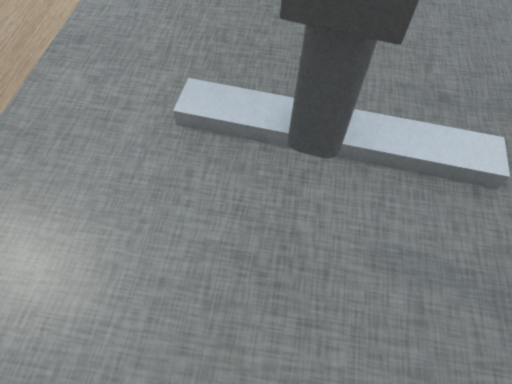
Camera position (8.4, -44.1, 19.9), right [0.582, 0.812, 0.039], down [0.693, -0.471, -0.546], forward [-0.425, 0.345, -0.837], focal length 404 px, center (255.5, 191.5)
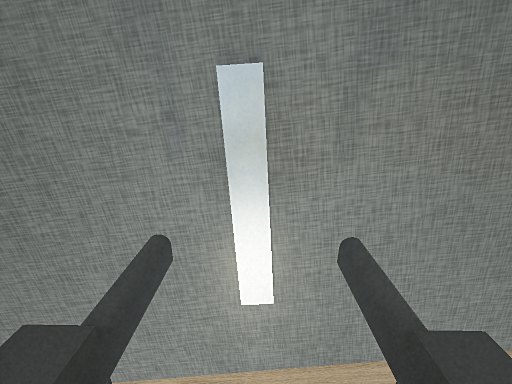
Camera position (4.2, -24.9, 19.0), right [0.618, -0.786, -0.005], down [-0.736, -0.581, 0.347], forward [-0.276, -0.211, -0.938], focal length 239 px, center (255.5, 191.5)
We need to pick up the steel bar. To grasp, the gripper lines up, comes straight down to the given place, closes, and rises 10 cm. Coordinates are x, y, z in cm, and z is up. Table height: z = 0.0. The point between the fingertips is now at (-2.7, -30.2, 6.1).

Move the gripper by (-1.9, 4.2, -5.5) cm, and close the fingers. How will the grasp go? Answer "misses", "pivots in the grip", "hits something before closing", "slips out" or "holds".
hits something before closing
